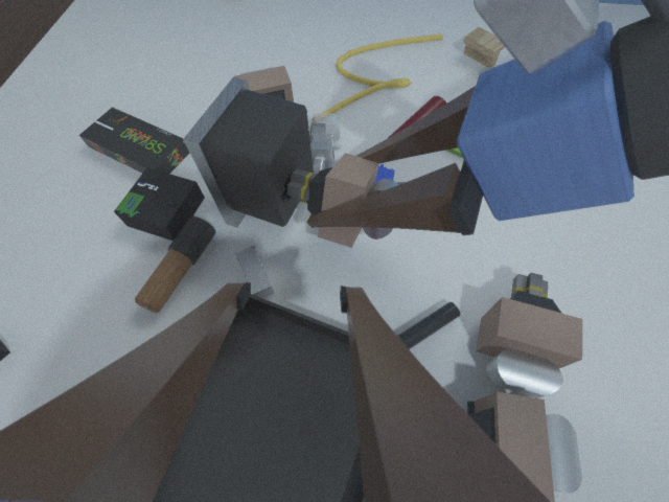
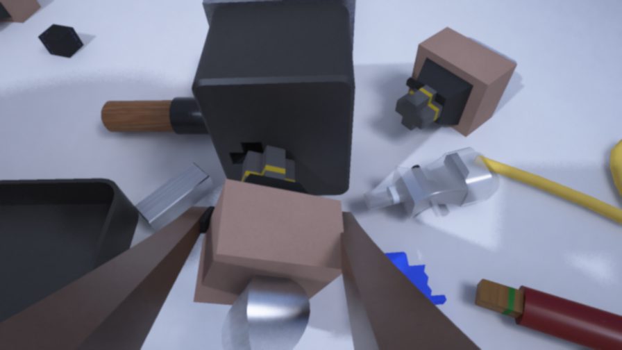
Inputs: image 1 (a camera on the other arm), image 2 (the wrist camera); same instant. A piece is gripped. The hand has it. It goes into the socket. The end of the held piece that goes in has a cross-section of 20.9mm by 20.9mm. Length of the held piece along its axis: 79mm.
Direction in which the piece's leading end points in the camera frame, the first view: [-0.94, -0.30, 0.16]
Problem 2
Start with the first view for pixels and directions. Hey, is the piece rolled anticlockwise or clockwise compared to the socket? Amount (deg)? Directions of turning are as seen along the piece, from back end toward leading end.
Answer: 25 degrees clockwise
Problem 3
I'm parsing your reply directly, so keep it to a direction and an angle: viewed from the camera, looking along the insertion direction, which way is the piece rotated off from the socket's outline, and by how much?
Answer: clockwise 25°
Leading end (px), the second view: [269, 160]
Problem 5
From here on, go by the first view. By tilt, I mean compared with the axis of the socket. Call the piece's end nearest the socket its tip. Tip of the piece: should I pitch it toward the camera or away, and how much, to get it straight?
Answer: Away, 2°
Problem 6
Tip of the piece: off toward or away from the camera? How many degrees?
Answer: Toward, 2°
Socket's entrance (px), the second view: [255, 158]
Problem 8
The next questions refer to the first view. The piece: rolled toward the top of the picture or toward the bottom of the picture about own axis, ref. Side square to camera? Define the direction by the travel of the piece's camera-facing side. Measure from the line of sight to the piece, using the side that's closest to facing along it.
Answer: Down
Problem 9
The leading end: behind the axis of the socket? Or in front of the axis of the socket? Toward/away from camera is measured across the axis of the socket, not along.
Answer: Behind
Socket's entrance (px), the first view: [288, 188]
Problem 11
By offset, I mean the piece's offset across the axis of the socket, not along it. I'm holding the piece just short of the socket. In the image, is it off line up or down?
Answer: up
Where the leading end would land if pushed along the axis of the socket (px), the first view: [292, 183]
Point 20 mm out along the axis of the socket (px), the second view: [250, 197]
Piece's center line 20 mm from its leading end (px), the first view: [318, 191]
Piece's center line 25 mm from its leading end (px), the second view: [266, 210]
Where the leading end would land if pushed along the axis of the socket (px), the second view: [269, 159]
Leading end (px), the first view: [292, 183]
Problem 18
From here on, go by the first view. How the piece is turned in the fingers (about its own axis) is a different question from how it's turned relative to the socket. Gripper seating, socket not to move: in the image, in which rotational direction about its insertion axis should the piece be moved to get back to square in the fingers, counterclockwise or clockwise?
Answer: Counterclockwise
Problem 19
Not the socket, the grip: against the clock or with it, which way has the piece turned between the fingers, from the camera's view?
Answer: with
